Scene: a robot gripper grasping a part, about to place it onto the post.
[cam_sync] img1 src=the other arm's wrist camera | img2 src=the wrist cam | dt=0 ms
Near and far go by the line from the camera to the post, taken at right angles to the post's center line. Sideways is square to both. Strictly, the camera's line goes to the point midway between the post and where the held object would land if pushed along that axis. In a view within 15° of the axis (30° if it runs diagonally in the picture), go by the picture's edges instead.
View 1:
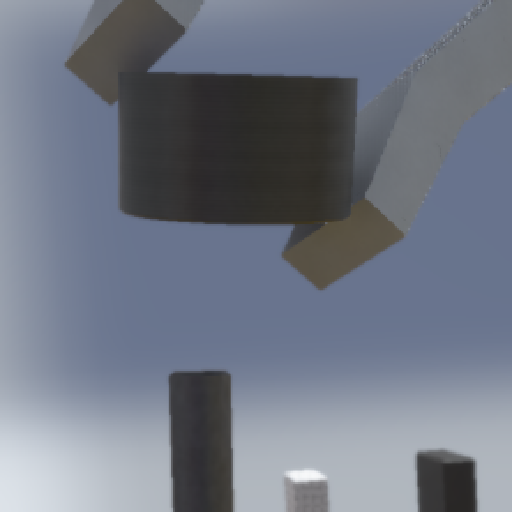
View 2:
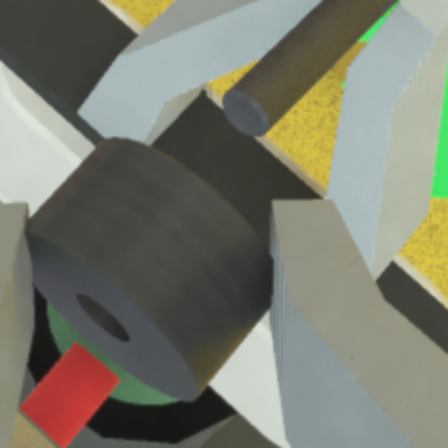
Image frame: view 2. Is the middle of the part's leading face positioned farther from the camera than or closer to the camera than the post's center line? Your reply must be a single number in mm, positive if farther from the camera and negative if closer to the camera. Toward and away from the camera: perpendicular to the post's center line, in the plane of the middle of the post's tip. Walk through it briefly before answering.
View 2: leading end at (188, 220), post at (242, 116)
View 1: leading end at (234, 213), post at (199, 370)
Let g be the gap along the axis, d the offset away from view 2's camera, and s the offset downward in view 2
s ≈ 3.7 mm
In view 2 it looks 11.3 mm out along the axis: 0.83 g + 0.56 d - 0.01 s = 11.3
In view 1 it looks 16.0 mm out along the axis: 1.0 g - 0.02 d = 16.0
Solving: g = 15.9 mm, d = -3.4 mm
So: -3.4
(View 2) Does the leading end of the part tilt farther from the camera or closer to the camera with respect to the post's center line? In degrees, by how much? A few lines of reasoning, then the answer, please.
If it were straight, the part would be seen about 60° from end-on
It's seen about 71° from end-on
Its tail end leans 71 - 60 = 11° farther from the camera, so its leading end points closer to the camera
So: closer, 11°
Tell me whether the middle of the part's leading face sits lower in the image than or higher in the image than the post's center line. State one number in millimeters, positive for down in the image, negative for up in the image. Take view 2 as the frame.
3.7
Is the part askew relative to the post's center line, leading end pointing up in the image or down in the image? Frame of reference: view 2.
up
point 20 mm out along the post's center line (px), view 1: (194, 169)
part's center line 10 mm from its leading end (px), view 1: (237, 111)
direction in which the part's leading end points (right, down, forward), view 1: [-0.02, 0.95, 0.33]
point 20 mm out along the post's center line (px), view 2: (127, 229)
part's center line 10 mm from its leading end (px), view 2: (125, 292)
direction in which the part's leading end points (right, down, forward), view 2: [0.63, -0.68, 0.37]
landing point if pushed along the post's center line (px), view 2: (279, 128)
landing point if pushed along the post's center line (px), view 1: (238, 369)
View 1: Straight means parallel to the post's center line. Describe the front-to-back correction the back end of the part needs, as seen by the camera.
Leaning away from the camera
